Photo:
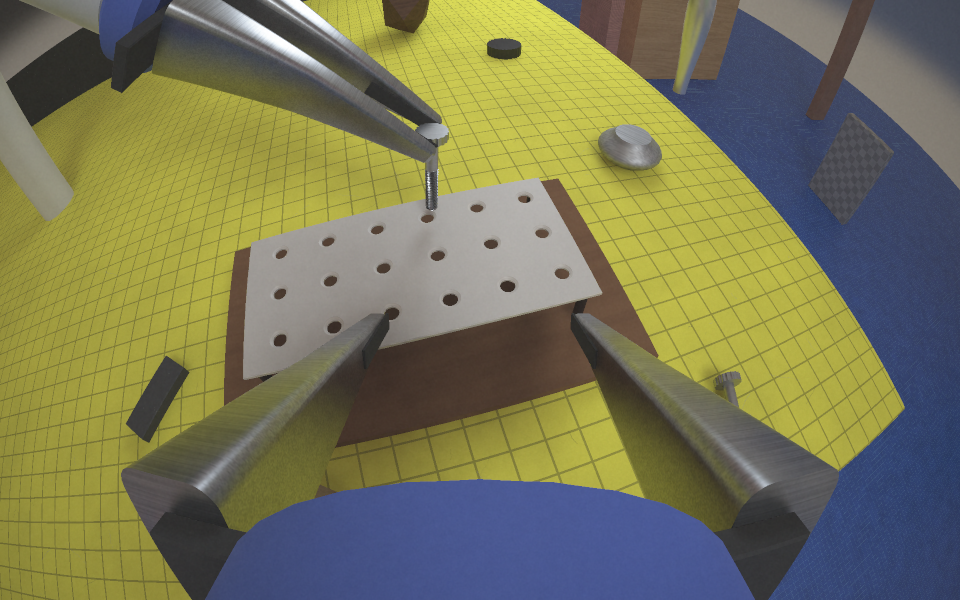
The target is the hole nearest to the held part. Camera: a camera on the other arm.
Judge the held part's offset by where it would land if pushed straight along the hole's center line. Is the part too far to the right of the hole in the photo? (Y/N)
Y

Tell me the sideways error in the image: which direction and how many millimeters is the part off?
Right, 3 mm

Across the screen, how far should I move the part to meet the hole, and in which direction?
3 mm to the left

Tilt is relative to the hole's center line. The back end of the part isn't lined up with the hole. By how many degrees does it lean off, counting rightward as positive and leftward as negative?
+6°

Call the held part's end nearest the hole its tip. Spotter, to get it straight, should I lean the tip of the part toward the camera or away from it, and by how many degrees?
Away from the camera, 2°
